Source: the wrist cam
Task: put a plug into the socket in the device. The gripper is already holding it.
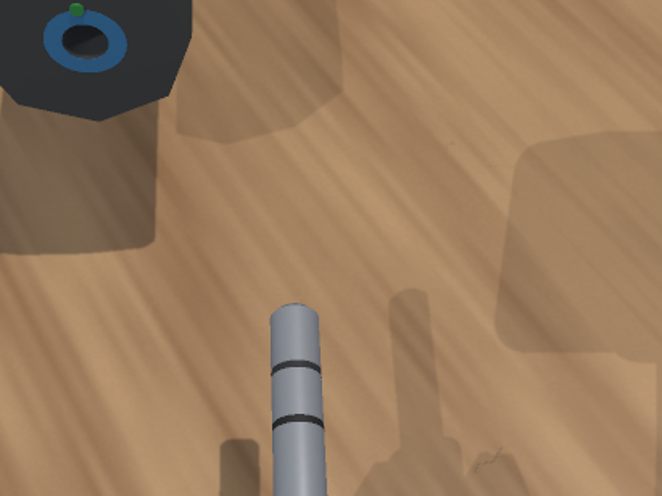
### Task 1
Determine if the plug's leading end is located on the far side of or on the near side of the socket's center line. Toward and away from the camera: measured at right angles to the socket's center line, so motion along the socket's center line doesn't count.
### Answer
far side
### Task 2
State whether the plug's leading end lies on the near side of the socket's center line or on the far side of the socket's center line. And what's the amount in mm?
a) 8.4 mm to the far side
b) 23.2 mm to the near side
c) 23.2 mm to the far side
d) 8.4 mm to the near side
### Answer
a
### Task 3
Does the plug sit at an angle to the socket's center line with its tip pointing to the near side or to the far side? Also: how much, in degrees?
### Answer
1° to the near side
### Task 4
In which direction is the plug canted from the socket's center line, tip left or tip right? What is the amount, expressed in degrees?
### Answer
1° right
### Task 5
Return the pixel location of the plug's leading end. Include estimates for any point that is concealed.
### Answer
(294, 312)
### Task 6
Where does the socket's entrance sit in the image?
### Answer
(85, 42)
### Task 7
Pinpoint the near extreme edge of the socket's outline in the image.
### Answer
(83, 24)
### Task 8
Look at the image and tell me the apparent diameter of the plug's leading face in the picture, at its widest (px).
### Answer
34
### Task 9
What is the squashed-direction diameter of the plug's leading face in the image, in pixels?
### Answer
18
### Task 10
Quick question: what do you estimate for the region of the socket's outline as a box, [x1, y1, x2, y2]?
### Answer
[61, 24, 108, 59]
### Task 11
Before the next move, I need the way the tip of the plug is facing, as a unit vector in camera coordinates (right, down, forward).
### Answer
[-0.02, -0.83, 0.55]
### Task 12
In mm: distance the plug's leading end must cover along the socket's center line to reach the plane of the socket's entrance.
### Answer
40.6 mm
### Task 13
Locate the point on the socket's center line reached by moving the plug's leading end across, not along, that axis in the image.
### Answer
(65, 273)
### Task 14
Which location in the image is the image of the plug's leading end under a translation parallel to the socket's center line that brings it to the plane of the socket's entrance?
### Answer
(280, 89)
